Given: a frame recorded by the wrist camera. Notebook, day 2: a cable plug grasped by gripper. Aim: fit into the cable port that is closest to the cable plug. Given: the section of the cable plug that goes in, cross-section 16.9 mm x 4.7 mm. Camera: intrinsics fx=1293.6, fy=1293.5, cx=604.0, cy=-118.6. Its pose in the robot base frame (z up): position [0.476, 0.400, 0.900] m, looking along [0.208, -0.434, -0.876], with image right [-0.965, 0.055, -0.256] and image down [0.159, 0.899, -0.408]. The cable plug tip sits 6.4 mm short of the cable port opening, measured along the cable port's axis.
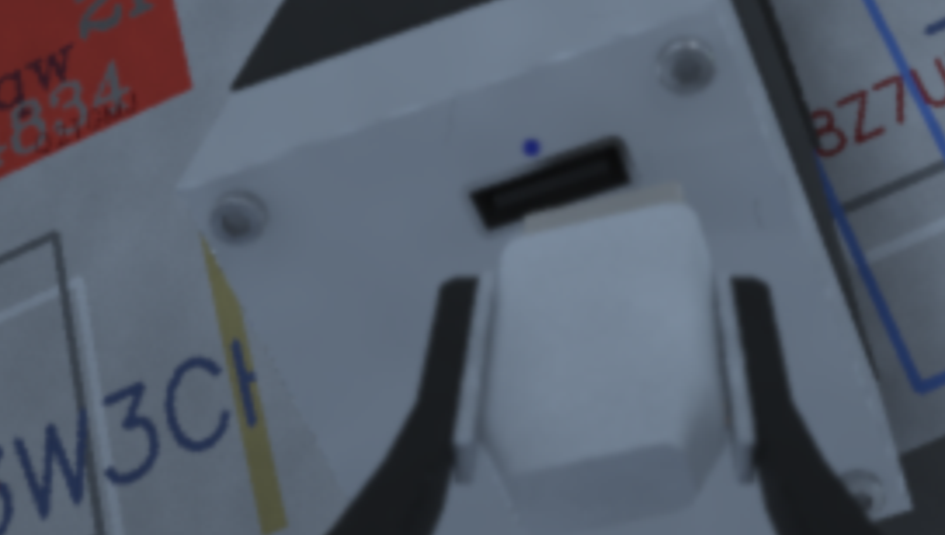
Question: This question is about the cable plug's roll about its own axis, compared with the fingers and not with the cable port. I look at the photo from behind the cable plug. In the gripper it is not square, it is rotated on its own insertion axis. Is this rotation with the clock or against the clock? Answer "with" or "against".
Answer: against
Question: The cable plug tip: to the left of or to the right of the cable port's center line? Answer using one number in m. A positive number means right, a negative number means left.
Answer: +0.006
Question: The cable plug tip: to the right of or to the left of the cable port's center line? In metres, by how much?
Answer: 0.006 m right
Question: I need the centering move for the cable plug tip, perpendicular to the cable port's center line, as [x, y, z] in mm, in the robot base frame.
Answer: [6.3, 0.1, 1.2]
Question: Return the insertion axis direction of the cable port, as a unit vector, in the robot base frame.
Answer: [0.14, -0.69, -0.71]
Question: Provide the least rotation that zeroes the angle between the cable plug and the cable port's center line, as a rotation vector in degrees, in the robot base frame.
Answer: [1, 0, 1]
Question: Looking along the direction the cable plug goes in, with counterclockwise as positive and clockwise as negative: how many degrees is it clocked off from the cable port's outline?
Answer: -5°
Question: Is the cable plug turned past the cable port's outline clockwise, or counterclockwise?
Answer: clockwise
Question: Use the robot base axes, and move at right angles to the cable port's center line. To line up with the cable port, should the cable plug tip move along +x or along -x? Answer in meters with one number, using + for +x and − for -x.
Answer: +0.006
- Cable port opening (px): (550, 187)
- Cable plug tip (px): (607, 215)
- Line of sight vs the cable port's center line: 32 degrees
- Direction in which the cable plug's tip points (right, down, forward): [0.01, -0.33, 0.94]
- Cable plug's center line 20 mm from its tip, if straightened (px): (606, 336)
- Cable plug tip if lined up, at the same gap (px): (547, 220)
